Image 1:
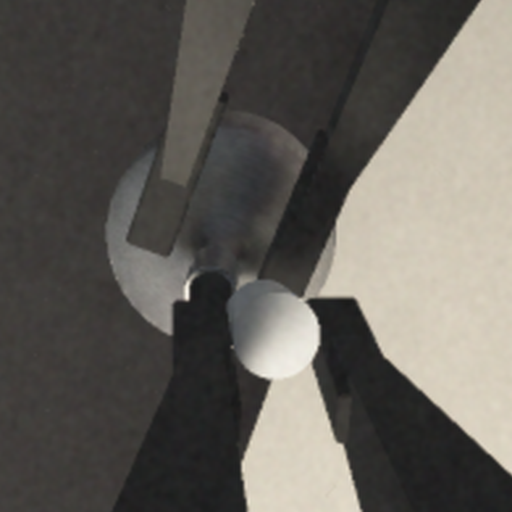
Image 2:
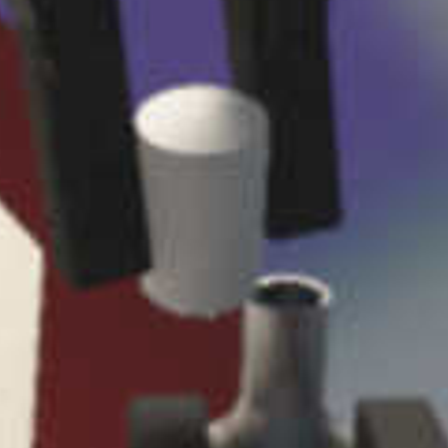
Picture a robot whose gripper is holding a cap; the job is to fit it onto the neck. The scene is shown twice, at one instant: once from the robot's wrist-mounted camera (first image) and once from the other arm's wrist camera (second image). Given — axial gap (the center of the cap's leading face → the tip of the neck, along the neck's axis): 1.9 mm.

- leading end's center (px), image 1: (262, 317)

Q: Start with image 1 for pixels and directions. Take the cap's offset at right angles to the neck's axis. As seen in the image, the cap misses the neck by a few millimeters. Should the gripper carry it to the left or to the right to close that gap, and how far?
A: To the left, 11.0 mm
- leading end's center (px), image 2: (200, 278)
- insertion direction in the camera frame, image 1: [0.07, -0.28, 0.96]

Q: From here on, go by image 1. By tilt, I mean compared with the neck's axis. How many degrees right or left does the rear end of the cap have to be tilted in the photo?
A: 5.0° left.

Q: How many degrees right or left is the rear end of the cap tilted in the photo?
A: 5.0° right.
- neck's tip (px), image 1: (210, 292)
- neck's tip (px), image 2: (289, 293)
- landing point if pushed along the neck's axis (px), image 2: (200, 292)

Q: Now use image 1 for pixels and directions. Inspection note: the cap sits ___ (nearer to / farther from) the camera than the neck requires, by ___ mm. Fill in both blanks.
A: Farther from, 3.6 mm
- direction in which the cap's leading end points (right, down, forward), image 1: [-0.04, -0.07, 1.00]
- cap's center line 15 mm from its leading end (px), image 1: (270, 328)
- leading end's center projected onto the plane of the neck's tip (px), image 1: (262, 313)

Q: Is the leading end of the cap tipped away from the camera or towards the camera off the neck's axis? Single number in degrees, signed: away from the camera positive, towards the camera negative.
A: 13.1
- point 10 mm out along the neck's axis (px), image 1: (207, 309)
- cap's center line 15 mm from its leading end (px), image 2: (201, 182)
